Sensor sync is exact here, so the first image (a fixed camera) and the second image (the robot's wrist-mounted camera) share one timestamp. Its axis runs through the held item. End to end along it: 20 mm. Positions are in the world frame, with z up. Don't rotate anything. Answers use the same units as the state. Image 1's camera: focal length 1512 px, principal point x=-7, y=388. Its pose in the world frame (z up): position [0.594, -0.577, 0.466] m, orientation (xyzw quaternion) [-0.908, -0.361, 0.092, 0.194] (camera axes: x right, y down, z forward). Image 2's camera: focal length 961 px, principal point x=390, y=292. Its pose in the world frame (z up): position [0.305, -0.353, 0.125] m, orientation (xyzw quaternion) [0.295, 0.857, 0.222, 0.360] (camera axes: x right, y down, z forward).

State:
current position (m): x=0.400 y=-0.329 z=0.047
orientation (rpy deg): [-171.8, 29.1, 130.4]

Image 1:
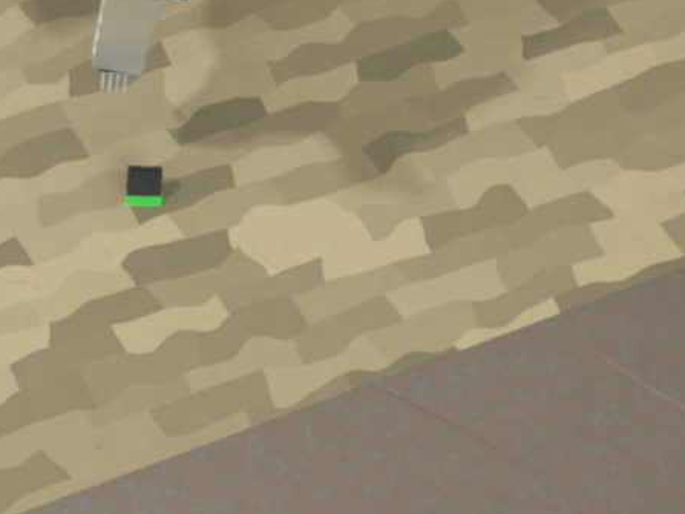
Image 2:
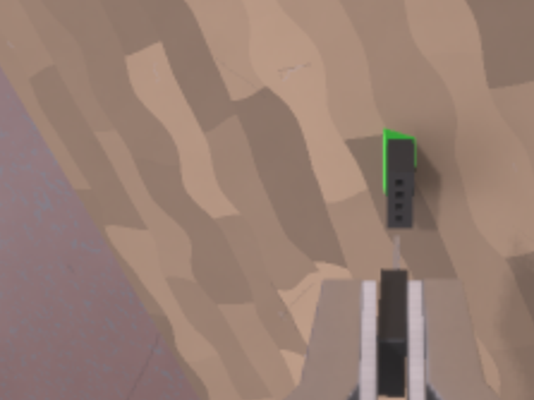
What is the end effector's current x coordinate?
0.400

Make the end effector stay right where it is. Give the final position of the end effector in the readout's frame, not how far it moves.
x=0.400 y=-0.329 z=0.047
